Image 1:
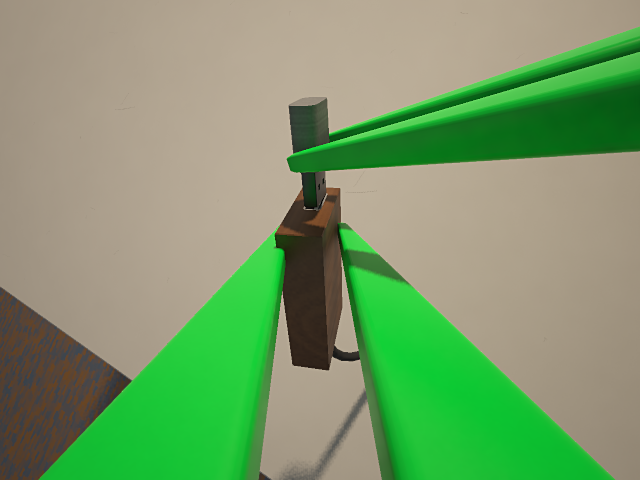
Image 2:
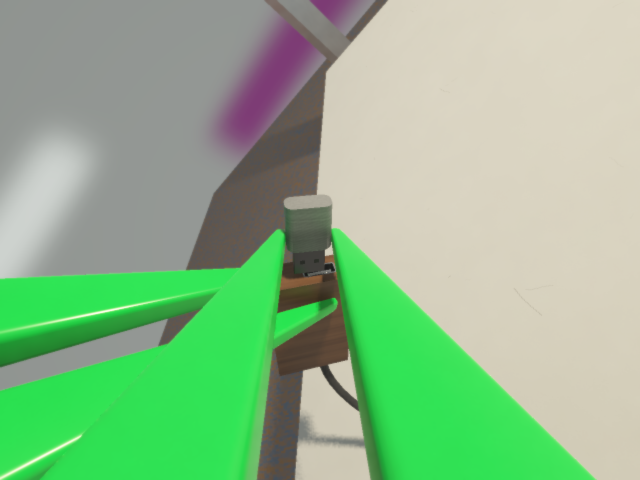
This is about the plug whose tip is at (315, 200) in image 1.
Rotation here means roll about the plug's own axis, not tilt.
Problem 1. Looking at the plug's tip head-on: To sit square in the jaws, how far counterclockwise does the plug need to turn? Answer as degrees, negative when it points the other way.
8.1
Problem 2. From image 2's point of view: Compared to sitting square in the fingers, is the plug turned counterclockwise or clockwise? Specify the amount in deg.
counterclockwise, 8.1 degrees
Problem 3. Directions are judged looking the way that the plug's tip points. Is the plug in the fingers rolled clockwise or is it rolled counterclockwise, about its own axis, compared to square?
counterclockwise
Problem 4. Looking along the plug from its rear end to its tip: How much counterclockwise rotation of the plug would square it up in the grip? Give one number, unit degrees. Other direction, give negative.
-8.1
